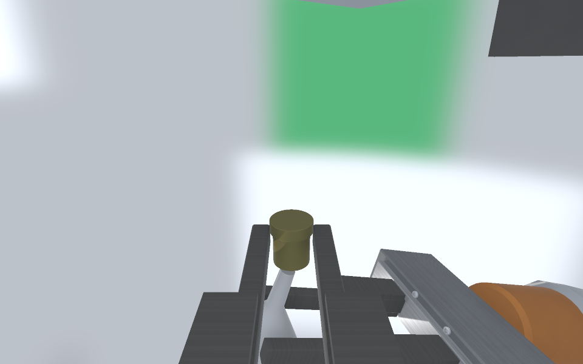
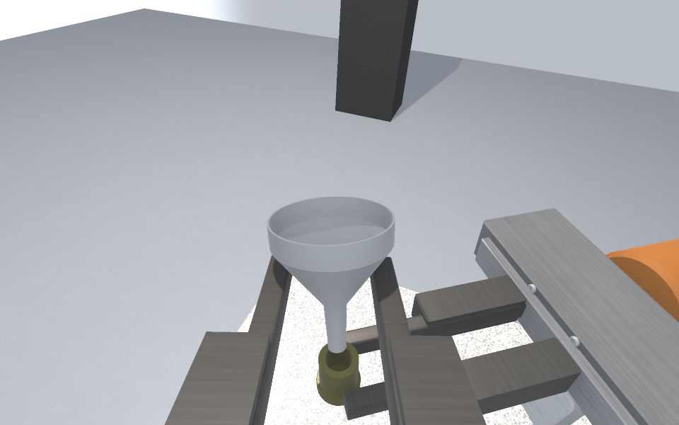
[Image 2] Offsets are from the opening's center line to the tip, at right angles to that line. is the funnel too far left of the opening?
yes
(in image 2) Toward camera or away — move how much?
1.8 mm toward the camera.
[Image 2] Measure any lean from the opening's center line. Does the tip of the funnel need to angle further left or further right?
Further left
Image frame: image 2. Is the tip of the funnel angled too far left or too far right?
Too far right
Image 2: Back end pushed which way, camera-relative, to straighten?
Toward the camera.
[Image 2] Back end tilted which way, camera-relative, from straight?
Away from the camera.
